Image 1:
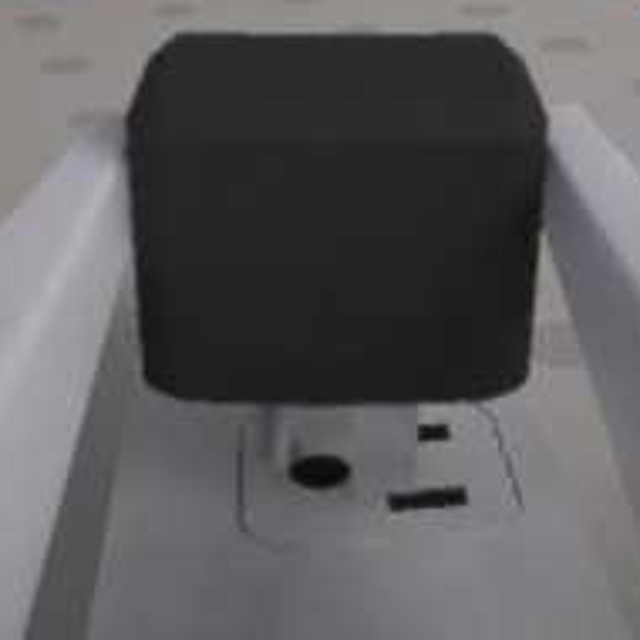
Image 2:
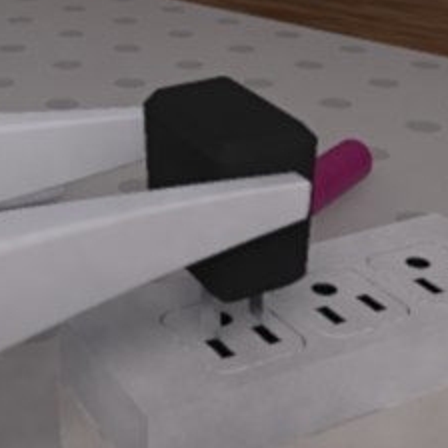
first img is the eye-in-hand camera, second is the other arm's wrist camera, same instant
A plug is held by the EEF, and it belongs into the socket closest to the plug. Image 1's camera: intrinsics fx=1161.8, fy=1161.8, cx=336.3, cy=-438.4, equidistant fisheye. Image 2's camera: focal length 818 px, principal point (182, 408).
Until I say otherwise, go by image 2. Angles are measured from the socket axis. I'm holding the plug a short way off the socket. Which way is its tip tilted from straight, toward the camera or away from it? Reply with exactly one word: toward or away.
away
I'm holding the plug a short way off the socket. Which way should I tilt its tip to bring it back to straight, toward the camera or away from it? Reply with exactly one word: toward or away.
toward
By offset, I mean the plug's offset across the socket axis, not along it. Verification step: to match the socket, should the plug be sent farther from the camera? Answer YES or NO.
NO
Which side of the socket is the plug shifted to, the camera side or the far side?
The far side, 3.7 mm.
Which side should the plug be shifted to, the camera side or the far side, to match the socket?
The camera side, 3.7 mm.
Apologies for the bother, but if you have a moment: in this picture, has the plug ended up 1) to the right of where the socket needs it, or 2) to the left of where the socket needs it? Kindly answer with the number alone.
2
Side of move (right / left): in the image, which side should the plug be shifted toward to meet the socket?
Right
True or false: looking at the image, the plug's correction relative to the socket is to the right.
True
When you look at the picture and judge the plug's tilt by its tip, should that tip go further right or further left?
The tip should go further left.
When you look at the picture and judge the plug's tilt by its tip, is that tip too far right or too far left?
The tip is too far right.
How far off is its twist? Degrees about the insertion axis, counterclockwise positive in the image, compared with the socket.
-3.0
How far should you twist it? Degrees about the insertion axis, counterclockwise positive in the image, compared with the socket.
+3.0
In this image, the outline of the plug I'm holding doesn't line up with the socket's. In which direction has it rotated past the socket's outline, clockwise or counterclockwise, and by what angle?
Clockwise, 3.0°.
